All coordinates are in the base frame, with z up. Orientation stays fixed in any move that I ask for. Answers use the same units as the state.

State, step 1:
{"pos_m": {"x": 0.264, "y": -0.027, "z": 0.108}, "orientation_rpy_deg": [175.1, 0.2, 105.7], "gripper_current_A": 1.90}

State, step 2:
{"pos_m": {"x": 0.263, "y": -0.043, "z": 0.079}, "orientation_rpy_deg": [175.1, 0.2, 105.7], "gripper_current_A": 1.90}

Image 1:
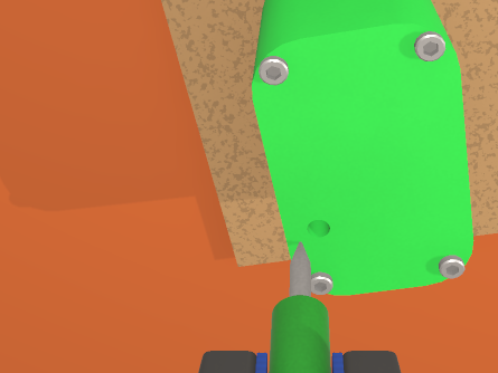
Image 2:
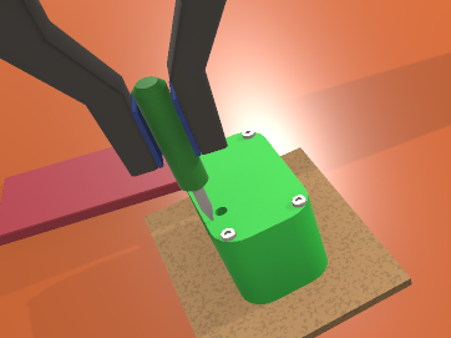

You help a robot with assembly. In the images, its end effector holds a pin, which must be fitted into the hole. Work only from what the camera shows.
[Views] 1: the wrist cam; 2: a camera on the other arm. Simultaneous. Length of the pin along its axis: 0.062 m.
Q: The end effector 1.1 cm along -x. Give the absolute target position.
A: {"x": 0.252, "y": -0.043, "z": 0.079}
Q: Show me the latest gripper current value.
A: 1.90 A
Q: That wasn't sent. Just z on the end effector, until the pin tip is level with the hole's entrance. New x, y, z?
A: {"x": 0.263, "y": -0.043, "z": 0.079}
